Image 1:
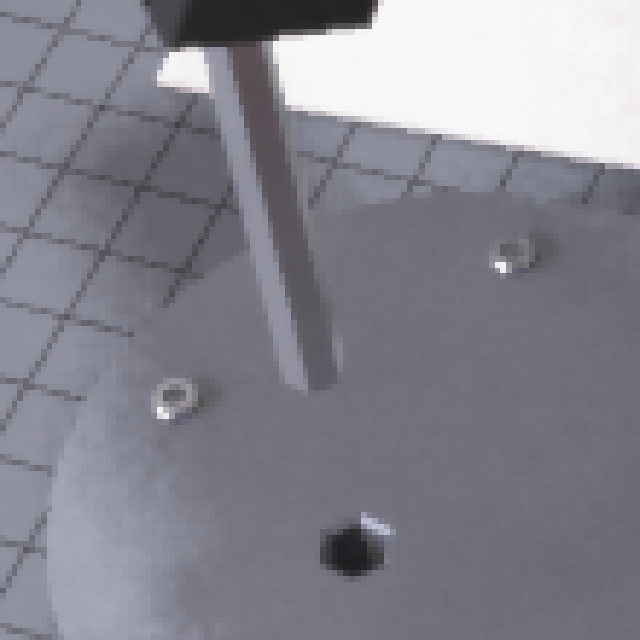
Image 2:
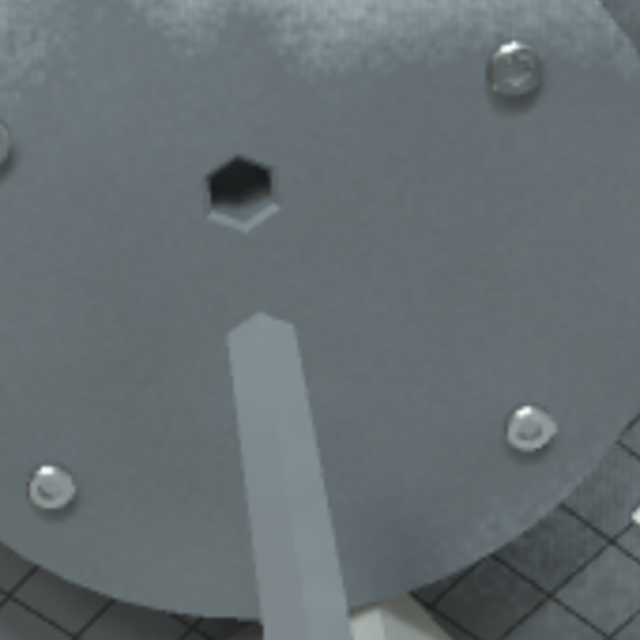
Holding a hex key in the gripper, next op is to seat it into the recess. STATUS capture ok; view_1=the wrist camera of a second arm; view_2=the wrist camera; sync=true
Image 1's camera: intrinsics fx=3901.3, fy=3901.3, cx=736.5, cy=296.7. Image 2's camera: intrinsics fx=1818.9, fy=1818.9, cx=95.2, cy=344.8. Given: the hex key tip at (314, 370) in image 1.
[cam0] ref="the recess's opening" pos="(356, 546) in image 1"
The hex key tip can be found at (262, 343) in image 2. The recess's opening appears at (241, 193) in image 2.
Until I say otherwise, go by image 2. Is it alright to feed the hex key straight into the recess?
Yes. It's lined up and straight, so slide it straight in.
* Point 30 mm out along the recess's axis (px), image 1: (302, 324)
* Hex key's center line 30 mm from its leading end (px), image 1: (254, 119)
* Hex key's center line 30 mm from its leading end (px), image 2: (304, 619)
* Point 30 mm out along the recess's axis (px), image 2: (271, 385)
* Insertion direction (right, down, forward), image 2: [0.00, -0.49, 0.87]
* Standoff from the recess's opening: 24.3 mm
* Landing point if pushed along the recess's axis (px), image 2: (238, 194)
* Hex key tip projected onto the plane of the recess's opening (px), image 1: (357, 548)
